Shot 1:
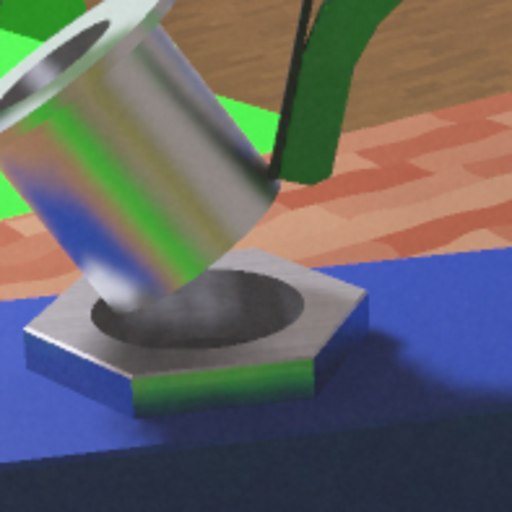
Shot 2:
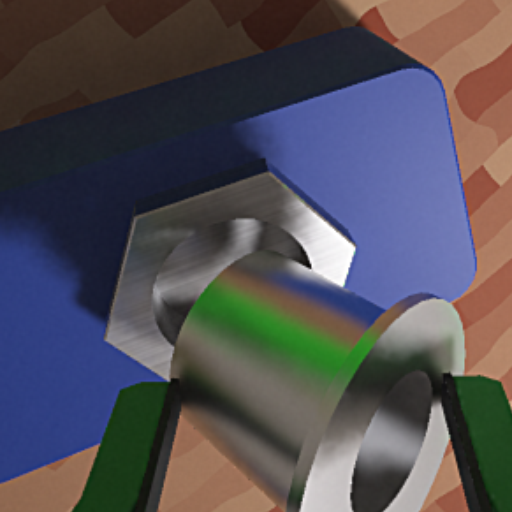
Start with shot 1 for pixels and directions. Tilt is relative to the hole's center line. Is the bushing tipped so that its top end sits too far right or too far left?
left

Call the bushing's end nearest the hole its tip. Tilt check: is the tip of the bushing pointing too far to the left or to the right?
right

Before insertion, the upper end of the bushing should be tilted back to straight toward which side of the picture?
Right

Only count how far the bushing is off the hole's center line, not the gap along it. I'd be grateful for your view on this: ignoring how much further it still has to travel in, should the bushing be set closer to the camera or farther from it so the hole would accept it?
closer

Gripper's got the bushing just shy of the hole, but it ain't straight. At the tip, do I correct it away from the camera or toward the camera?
Away

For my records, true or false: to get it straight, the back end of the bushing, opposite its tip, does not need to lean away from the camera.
True

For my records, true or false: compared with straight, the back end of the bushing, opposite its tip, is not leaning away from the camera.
False
